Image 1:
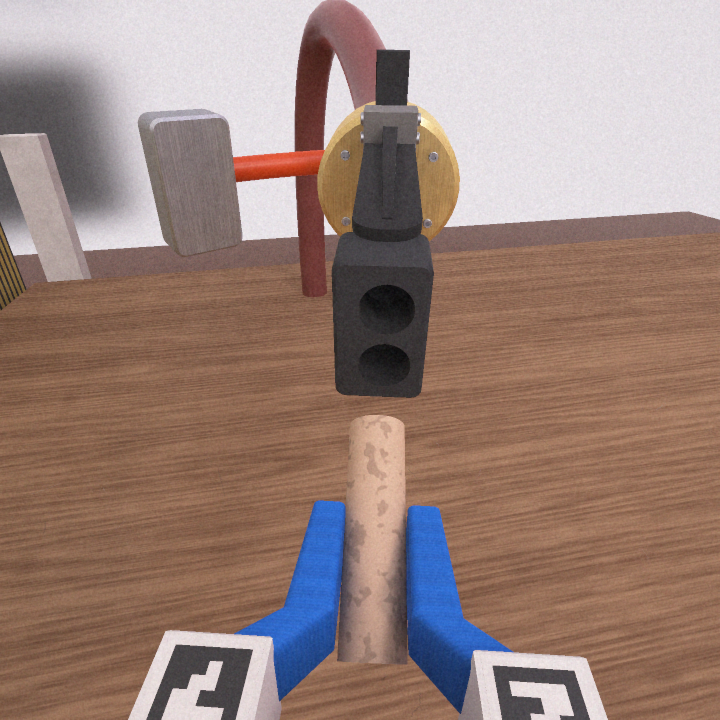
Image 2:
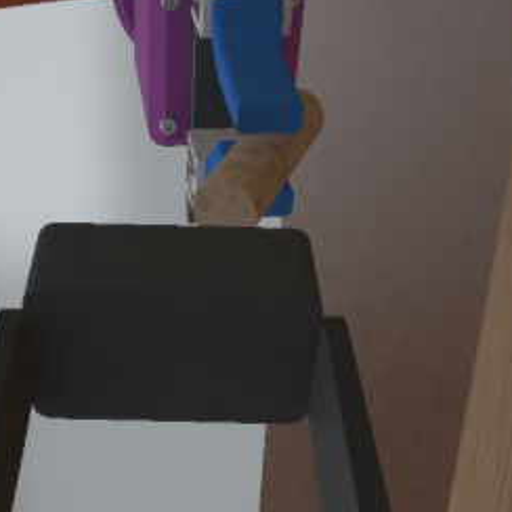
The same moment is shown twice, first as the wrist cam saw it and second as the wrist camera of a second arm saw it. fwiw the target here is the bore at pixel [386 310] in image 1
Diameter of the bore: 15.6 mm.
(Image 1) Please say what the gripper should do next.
Swing the gripped rod's back end 21.7° to the near side, pivoting on its tip. Move the gripped rod 1.5 mm right and 18.6 mm to the near side. Then push it straight in.
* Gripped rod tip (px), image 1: (377, 426)
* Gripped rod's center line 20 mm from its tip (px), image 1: (375, 507)
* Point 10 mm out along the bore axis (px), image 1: (386, 330)
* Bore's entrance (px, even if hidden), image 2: (122, 292)
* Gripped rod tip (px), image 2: (224, 211)
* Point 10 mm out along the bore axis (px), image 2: (125, 260)
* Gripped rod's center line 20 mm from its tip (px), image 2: (256, 169)
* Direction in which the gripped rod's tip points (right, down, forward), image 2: [-0.38, 0.56, -0.73]
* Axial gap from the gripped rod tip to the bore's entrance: 26.1 mm
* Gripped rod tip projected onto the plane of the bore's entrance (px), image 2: (228, 288)
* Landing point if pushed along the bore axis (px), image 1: (379, 364)
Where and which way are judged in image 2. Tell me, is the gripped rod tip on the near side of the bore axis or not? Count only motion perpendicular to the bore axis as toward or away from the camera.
Yes
